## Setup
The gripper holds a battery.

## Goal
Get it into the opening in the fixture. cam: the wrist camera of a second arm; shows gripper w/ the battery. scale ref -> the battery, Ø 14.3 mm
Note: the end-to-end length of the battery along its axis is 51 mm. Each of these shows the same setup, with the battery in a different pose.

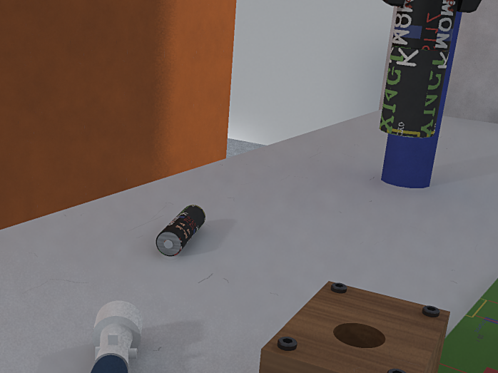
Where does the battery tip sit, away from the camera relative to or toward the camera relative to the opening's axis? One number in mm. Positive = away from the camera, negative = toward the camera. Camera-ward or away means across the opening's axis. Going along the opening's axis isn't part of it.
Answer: 1.5
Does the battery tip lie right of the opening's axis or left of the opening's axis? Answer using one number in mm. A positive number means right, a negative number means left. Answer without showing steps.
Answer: 3.9
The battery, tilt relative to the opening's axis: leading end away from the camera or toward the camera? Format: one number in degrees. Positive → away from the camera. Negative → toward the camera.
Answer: 0
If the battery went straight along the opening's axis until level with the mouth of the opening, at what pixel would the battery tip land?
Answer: [372, 335]
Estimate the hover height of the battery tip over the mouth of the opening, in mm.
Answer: 60.4 mm

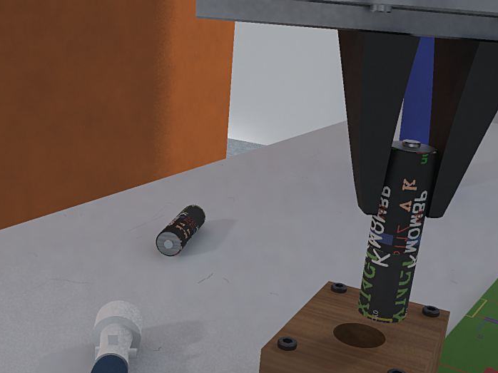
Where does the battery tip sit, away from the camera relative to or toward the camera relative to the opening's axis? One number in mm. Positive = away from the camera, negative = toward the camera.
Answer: 3.8
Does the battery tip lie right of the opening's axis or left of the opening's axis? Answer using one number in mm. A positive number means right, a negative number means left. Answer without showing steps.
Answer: 5.3
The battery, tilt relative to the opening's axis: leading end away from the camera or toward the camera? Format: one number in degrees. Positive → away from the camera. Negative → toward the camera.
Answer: 0
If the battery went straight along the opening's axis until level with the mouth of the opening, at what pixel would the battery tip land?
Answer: [378, 332]
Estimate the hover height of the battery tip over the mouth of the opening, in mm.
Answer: 6.8 mm

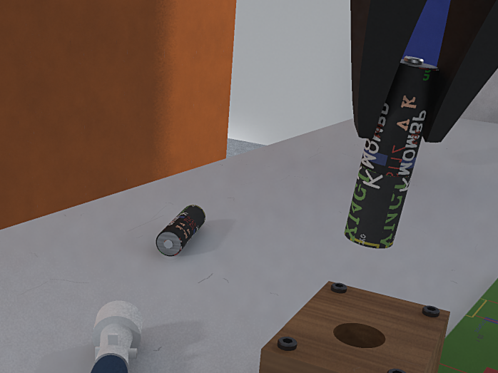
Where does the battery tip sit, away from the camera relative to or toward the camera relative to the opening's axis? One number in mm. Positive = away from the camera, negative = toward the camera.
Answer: 5.7
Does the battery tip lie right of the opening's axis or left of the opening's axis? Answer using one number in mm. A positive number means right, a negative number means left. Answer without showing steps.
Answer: -1.7
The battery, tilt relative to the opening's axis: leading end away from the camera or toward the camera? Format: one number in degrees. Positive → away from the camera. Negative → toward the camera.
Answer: 2
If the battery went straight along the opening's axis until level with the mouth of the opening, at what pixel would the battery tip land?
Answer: [354, 325]
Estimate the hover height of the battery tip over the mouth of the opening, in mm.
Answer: 28.2 mm

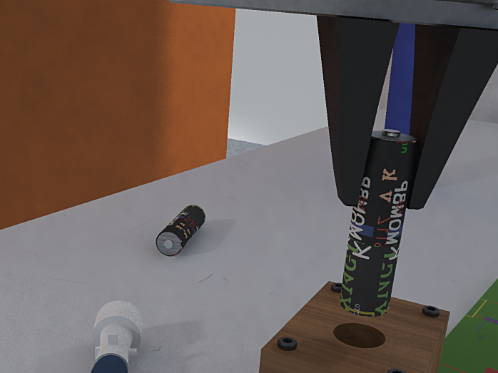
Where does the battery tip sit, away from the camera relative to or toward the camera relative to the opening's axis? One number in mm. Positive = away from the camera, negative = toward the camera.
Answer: 0.0
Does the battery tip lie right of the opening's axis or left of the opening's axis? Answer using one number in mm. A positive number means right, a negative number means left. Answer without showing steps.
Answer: 0.0
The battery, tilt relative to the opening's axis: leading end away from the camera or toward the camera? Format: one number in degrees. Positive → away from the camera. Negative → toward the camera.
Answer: 0
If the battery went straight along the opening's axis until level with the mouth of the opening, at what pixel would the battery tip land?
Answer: [359, 335]
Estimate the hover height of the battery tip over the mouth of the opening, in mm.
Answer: 9.4 mm

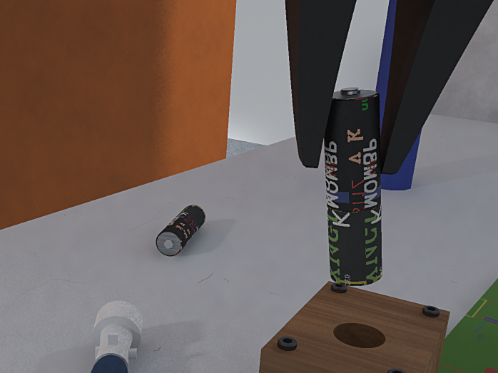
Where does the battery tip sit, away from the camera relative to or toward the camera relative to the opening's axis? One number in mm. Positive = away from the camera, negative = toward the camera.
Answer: -5.1
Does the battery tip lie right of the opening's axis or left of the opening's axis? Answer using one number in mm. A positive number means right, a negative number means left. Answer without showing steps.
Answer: -3.4
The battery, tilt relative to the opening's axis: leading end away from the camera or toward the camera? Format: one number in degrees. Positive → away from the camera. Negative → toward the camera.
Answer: 3
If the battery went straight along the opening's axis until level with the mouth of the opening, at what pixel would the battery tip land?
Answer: [346, 340]
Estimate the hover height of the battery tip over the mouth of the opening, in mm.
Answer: 20.6 mm

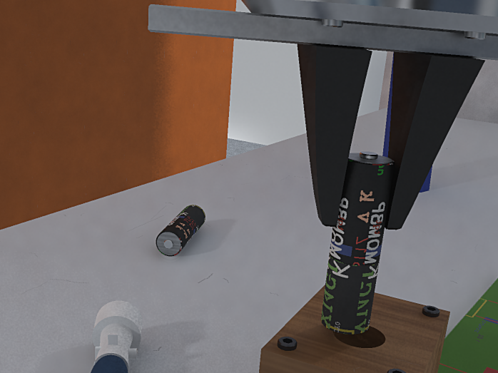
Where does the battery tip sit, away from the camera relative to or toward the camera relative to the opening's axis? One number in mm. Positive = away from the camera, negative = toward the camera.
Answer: 0.3
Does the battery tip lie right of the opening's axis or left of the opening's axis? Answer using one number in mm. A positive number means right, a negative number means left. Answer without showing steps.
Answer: -4.7
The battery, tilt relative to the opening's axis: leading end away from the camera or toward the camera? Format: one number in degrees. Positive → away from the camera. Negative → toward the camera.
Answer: -1
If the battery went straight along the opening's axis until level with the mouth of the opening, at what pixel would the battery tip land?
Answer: [343, 332]
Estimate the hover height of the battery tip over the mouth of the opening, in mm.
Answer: 2.7 mm

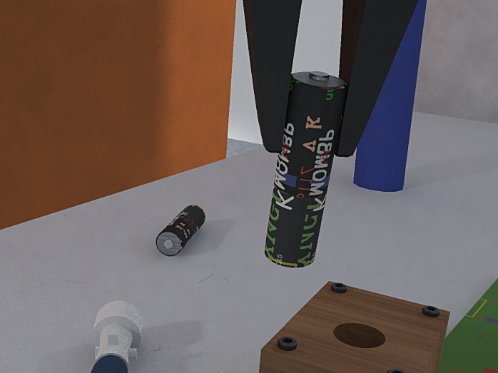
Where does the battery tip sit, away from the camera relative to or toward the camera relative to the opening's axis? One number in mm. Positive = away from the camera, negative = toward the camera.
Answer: -3.9
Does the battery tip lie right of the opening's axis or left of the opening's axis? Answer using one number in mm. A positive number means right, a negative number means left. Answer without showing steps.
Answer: -22.9
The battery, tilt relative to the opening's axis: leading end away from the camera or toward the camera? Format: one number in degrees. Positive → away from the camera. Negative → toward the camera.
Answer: 8
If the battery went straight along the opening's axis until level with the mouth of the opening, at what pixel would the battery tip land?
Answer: [281, 329]
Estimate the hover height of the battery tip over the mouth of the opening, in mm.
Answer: 23.6 mm

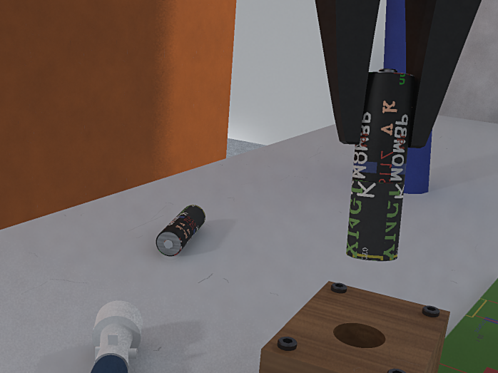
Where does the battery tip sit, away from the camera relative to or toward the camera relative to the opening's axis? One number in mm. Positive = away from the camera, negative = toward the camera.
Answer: -0.1
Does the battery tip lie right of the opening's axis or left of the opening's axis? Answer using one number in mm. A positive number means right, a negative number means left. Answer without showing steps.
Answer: 0.0
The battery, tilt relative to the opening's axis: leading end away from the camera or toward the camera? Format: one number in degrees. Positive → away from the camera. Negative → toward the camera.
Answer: -10
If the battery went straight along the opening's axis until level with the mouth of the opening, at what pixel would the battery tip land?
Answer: [359, 335]
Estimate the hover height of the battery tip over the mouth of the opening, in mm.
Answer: 25.0 mm
